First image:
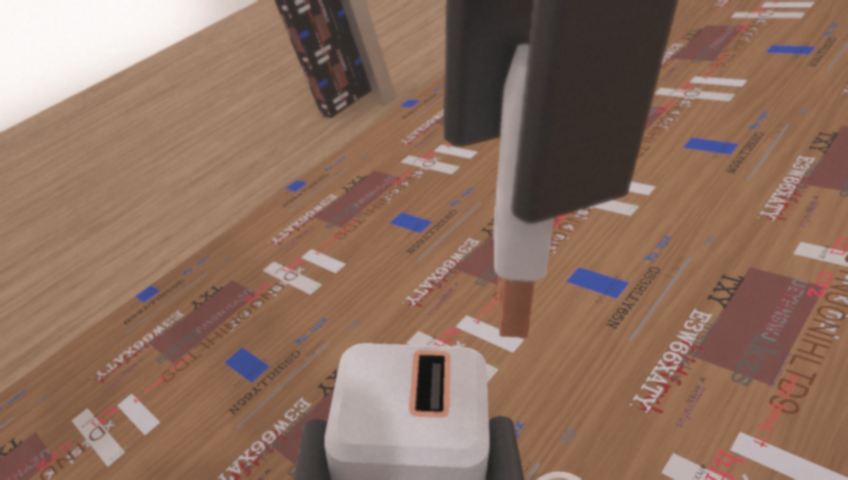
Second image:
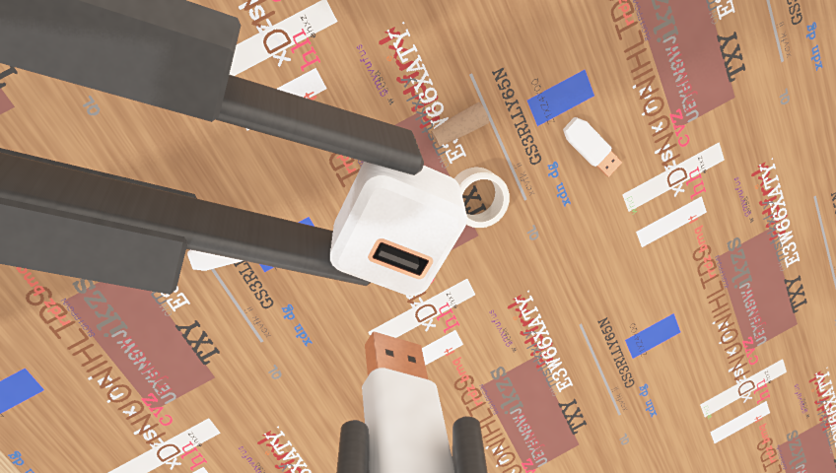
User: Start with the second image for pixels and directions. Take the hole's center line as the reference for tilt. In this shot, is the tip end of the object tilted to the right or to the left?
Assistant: It's tilted to the left.
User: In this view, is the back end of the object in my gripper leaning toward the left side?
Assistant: No
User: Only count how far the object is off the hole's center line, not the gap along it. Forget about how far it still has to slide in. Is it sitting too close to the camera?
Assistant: No
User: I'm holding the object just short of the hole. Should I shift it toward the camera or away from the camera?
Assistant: I should shift it toward the camera.
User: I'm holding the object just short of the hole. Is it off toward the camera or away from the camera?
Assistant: It's off away from the camera.
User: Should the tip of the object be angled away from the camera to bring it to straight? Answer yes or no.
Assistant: yes
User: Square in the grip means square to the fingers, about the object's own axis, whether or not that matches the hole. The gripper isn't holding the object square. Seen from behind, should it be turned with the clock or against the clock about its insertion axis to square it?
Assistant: It should be turned against the clock.
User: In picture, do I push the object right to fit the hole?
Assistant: Yes
